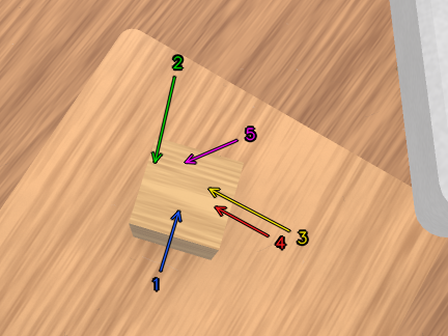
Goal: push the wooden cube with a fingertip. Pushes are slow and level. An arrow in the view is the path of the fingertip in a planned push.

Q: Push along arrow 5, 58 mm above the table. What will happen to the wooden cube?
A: It slides, and turns counterclockwise by about 20° (seen from above).
